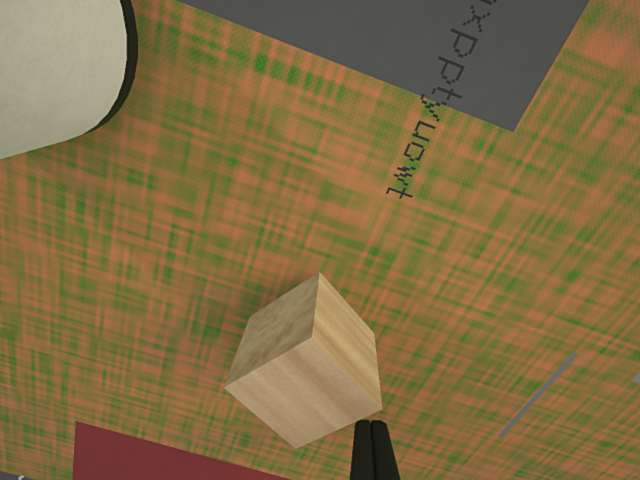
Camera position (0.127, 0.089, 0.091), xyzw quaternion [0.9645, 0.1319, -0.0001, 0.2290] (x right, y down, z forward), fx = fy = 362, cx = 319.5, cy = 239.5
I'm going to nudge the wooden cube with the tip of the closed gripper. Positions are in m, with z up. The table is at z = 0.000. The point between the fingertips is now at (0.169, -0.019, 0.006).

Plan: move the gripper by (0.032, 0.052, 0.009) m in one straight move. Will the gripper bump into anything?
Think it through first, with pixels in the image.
Path of the gripper's tip: (370, 428) to (546, 361)
Height above the table: 0.006 m to 0.014 m
Nothing is in the way.
Answer: No
